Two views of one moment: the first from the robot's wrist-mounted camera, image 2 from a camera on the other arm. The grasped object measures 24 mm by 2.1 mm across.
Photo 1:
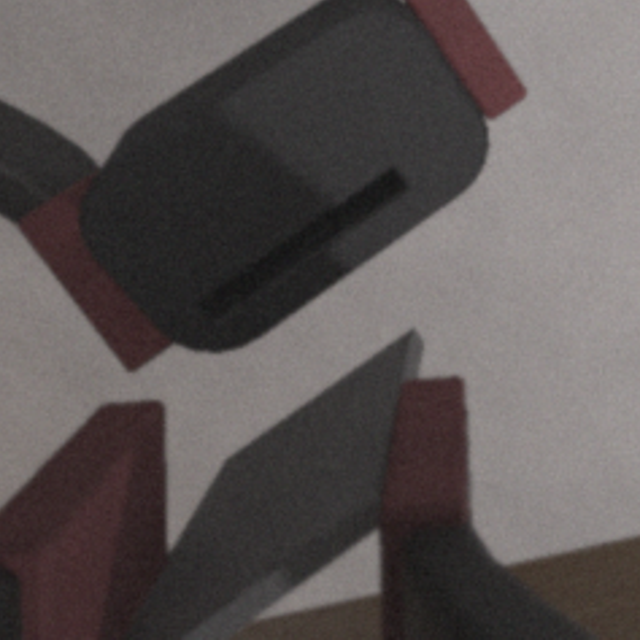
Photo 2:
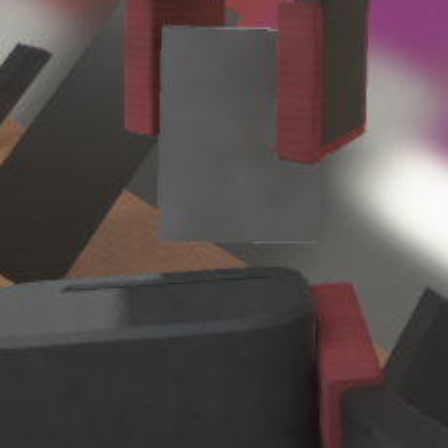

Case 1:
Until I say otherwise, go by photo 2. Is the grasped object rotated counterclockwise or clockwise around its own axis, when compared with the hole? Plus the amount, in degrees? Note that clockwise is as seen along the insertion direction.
0°
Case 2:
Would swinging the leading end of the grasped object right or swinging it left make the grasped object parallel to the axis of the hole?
right
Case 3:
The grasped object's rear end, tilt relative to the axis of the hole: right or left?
right
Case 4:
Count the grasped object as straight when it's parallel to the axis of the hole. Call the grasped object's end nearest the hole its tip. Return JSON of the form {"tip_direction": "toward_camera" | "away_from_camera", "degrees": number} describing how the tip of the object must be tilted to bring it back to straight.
{"tip_direction": "toward_camera", "degrees": 17}
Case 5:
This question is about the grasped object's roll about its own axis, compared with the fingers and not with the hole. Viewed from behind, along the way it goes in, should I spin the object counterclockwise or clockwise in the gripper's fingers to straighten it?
clockwise
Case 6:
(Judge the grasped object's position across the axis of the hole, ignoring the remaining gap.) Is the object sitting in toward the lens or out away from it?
out
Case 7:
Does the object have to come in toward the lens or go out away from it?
in
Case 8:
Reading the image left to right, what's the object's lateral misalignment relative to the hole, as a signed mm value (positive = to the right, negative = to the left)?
+9 mm
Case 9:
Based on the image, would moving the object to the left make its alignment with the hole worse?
No
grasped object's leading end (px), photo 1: (326,399)
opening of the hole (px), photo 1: (303,246)
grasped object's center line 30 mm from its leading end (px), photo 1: (243,594)
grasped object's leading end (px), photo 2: (239,240)
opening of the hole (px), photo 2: (171,281)
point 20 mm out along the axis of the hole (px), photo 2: (172,115)
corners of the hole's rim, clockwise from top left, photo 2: (63,291), (71,285), (272,271), (272,276)
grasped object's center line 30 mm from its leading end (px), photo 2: (246,41)
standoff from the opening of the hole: 2 mm
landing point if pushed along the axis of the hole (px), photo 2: (239,254)
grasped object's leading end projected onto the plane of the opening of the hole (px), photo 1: (326,387)
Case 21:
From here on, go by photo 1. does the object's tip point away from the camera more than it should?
yes
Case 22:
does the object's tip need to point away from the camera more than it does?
no
